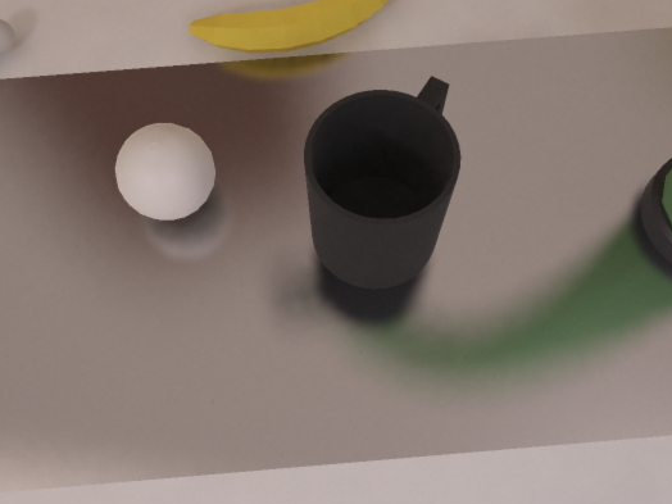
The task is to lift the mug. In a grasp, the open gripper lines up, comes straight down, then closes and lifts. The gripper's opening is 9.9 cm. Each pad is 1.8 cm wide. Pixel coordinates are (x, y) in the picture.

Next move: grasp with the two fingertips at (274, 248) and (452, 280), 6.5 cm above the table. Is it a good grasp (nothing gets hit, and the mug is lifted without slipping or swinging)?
No
